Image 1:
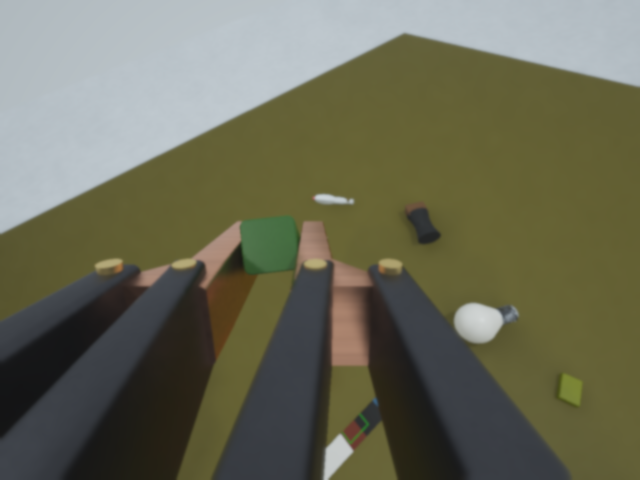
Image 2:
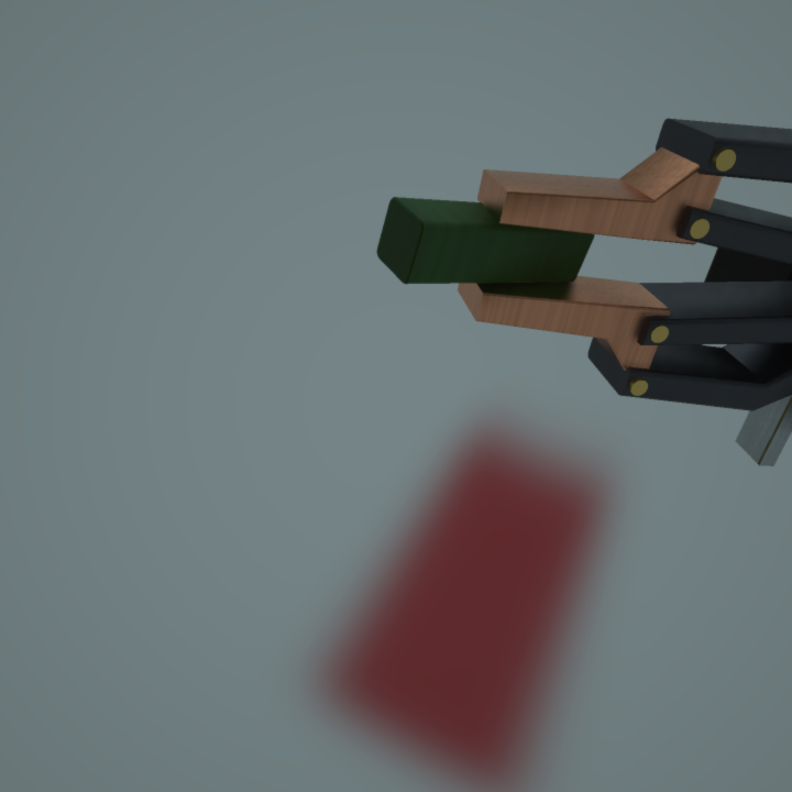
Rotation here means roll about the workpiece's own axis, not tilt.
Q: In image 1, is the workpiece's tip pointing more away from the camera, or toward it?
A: Away

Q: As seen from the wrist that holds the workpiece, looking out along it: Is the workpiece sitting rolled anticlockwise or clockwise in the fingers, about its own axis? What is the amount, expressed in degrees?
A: Anticlockwise, 7°

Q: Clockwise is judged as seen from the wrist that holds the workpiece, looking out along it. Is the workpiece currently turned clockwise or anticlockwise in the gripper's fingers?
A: Anticlockwise
